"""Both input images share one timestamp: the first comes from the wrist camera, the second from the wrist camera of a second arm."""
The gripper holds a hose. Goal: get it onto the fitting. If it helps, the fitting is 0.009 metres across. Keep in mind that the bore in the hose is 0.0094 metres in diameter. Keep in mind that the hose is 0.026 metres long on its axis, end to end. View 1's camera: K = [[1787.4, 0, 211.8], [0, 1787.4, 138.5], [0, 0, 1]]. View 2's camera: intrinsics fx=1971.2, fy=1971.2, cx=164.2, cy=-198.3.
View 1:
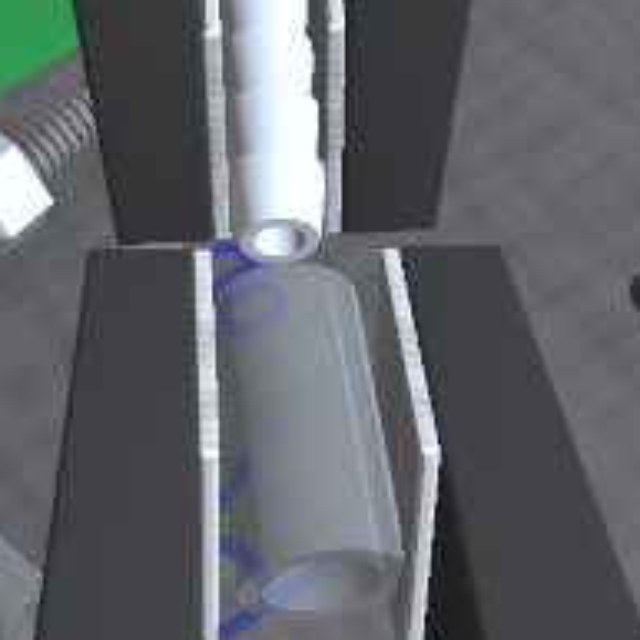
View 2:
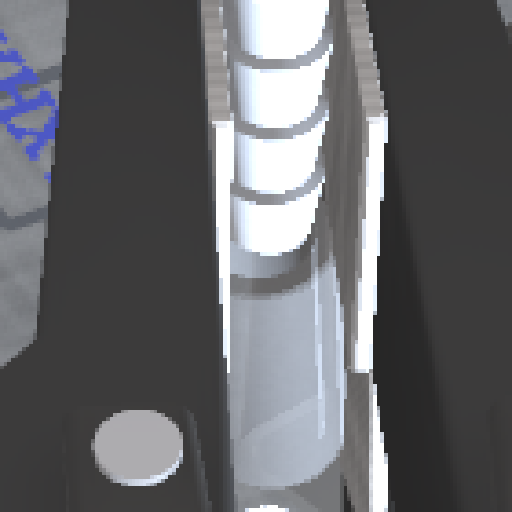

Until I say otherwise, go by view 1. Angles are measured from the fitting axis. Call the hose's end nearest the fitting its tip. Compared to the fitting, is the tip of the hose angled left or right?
Left.
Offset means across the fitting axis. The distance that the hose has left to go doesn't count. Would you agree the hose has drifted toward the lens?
No
